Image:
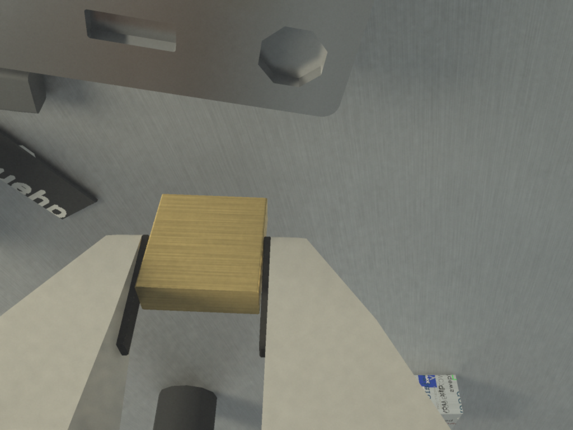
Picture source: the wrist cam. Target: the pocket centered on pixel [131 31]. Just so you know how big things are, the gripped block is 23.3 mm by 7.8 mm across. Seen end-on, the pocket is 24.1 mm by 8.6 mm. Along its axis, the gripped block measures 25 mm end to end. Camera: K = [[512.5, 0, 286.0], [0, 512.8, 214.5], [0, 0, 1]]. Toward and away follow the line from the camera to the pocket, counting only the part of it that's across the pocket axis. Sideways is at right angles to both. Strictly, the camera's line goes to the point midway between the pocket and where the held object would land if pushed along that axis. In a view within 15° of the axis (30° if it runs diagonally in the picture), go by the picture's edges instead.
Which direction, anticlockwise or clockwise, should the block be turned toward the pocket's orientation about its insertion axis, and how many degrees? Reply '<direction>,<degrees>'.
clockwise,10

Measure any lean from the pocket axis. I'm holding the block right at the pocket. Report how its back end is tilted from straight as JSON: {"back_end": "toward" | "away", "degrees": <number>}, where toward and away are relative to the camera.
{"back_end": "toward", "degrees": 3}

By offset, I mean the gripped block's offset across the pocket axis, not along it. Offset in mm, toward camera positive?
-1.8 mm

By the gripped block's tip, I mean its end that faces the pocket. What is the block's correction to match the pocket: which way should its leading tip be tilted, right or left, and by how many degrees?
Left, 3 degrees

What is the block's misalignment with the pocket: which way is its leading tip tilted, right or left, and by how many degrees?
Right, 3 degrees

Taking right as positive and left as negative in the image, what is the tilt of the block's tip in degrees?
3°

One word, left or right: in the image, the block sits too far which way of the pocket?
right

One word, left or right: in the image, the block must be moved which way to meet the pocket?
left

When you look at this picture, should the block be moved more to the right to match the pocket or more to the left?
left
